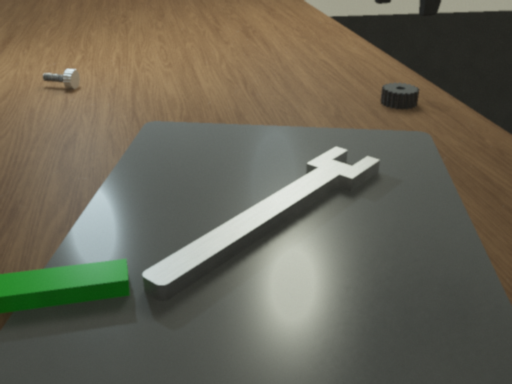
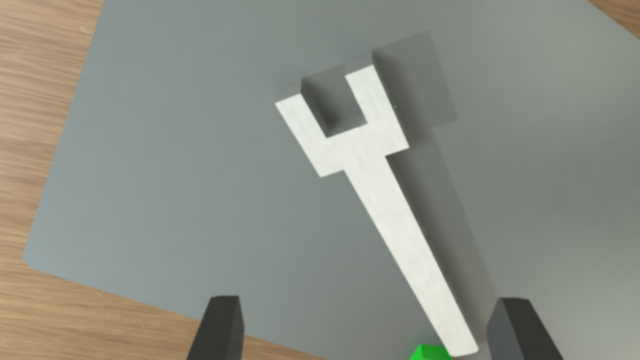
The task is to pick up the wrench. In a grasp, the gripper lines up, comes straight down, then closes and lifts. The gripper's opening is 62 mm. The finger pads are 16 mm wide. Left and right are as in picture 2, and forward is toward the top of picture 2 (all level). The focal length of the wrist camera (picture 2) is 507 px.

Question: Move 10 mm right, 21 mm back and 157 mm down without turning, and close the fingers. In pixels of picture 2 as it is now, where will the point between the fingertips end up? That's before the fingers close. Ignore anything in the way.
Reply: (364, 64)

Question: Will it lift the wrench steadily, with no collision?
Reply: No.
